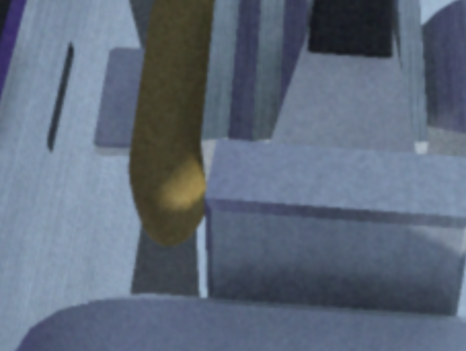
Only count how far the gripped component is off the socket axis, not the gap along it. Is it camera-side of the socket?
Yes.
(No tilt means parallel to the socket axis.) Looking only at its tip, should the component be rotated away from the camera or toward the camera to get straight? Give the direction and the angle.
Away from the camera, 2.6°
